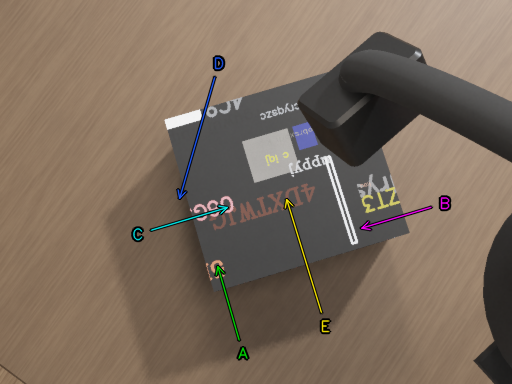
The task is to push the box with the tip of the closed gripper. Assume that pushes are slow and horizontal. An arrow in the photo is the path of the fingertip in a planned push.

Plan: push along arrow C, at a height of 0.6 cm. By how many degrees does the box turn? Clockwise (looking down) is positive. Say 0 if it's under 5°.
0
